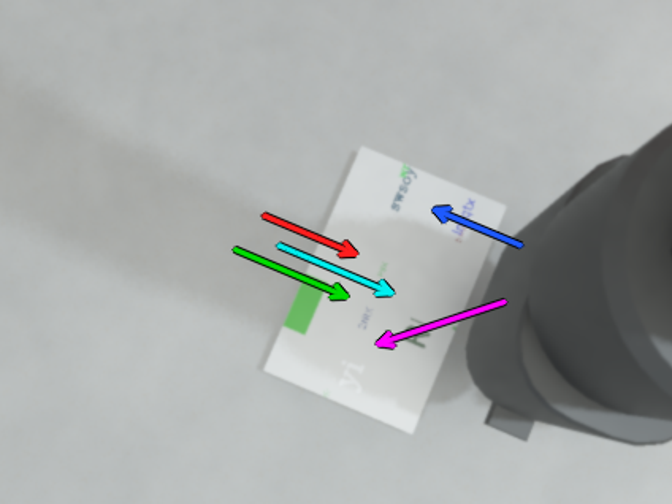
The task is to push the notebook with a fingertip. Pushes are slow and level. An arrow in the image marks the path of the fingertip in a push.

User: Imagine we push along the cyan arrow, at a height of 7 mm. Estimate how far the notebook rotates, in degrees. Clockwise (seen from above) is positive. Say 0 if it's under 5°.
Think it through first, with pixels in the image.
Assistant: The push goes from (279, 245) to (391, 292).
In the image, it goes mostly right.
The center of mass is at (385, 289).
The push's line passes through the center of mass.
Pushing right, through the center of mass, slides it with almost no turn.
Answer: 0
